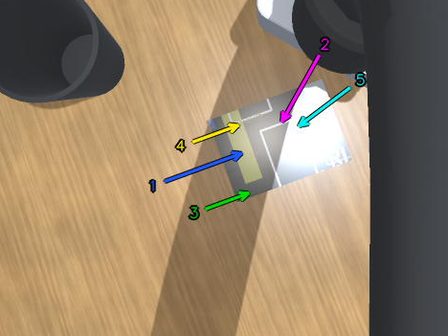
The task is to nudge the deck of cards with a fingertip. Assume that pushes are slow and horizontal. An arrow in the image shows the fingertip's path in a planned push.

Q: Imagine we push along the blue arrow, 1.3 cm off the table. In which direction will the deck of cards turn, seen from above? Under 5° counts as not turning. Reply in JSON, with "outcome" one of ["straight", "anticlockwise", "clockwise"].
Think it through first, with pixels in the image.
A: The push goes from (165, 181) to (241, 153).
In the image, it goes mostly right.
The center of mass is at (279, 140).
The push's line passes through the center of mass.
Pushing right, through the center of mass, slides it with almost no turn.
Answer: {"outcome": "straight"}
